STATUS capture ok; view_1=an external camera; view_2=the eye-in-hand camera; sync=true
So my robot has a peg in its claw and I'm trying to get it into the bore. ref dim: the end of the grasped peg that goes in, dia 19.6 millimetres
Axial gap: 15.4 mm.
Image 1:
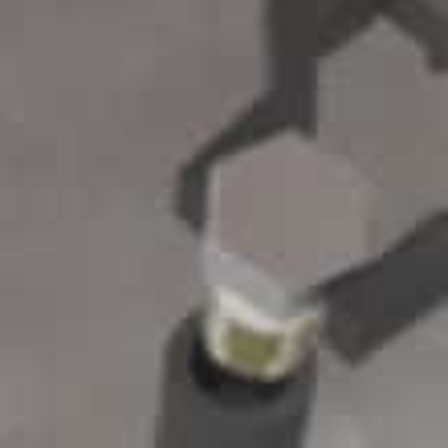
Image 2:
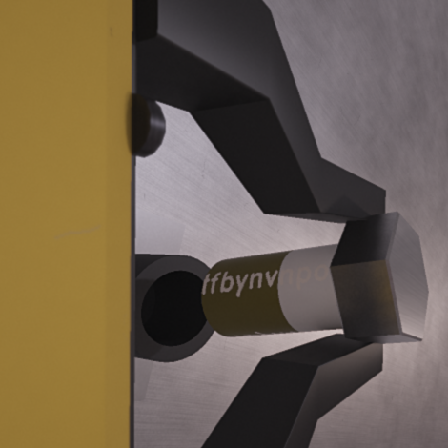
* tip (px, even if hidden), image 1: (258, 330)
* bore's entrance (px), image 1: (241, 362)
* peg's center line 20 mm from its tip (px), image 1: (270, 284)
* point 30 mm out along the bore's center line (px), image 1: (257, 267)
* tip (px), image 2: (225, 298)
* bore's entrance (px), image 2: (178, 308)
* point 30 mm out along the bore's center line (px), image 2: (266, 317)
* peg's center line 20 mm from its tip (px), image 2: (294, 291)
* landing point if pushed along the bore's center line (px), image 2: (182, 294)
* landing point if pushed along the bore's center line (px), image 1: (250, 377)
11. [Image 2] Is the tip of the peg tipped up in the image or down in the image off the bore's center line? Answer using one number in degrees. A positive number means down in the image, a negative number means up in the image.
+9
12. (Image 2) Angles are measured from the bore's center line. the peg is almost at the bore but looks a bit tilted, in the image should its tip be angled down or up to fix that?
its tip should be angled up.
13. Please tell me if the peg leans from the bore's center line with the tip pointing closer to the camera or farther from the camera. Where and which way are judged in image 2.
closer
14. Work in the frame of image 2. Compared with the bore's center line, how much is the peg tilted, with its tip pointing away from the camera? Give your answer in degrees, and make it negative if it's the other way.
-6
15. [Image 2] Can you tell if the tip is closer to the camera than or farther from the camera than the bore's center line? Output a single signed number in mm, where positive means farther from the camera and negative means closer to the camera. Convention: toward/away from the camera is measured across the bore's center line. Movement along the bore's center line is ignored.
+1
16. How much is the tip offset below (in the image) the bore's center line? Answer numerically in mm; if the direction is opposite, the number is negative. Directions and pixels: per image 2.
-4
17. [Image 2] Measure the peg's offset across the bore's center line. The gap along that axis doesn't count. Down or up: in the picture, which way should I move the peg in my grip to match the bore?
down
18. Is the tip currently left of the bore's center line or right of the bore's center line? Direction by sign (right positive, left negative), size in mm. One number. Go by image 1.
+2
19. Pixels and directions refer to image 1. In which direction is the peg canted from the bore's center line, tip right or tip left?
left
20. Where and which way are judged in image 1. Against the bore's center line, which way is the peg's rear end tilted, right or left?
right
